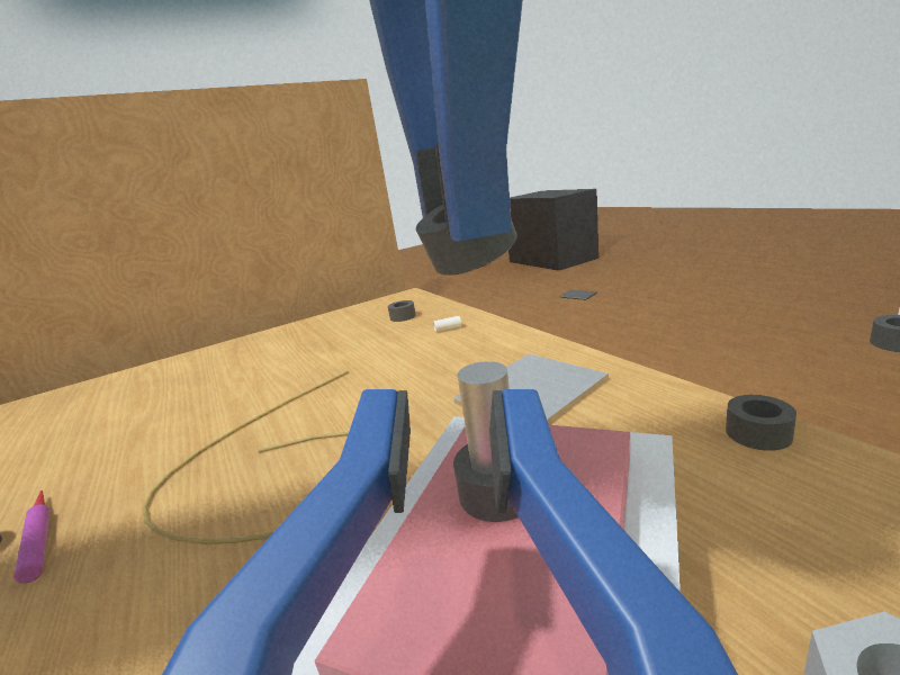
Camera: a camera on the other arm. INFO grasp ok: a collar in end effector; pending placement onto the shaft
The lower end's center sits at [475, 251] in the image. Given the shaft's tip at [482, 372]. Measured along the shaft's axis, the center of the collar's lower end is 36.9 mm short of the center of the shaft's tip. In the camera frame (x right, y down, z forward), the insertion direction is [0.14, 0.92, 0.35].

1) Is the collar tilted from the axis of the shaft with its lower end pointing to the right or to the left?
right

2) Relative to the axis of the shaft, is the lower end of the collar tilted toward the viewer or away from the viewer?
away

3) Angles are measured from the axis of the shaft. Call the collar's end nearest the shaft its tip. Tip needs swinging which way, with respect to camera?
Toward the camera.

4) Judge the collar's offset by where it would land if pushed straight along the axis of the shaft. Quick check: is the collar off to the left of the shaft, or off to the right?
It's off to the right.

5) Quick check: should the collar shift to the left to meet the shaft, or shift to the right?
It should shift to the left.

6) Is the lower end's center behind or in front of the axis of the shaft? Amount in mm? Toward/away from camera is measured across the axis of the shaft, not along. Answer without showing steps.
14.6 mm behind

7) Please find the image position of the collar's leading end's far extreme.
[471, 237]

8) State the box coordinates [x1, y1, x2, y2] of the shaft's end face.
[457, 361, 507, 384]

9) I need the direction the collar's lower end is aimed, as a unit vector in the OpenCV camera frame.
[0.40, 0.78, 0.48]

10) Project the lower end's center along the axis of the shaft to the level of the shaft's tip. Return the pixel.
[488, 353]
